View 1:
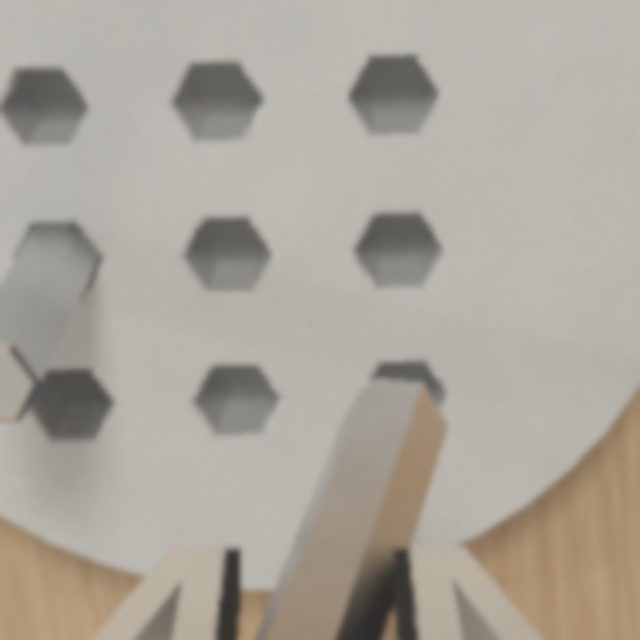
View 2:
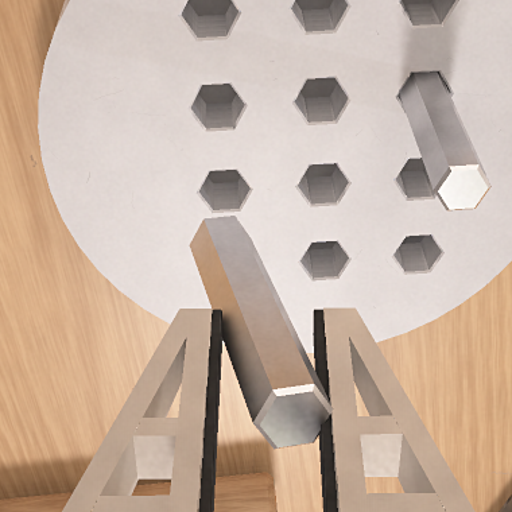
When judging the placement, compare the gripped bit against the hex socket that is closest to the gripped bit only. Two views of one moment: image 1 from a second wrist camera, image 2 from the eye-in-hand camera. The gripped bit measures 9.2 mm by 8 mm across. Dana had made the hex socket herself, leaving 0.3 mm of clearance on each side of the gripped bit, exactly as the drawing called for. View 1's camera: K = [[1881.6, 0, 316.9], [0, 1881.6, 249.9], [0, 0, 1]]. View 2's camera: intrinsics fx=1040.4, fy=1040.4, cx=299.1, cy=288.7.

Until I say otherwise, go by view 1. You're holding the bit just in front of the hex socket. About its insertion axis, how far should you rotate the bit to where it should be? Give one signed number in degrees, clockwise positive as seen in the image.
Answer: -3°

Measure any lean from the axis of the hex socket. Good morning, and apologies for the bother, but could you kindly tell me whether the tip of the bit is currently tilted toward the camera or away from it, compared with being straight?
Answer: Toward

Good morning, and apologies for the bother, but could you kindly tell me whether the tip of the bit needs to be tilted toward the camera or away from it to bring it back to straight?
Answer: Away

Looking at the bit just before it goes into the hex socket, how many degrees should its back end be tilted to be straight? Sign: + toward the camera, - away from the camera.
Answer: +6°

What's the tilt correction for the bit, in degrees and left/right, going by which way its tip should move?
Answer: 10° left

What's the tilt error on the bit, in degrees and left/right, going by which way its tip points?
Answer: 10° right

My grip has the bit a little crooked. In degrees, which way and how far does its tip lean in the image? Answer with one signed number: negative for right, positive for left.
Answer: -10°
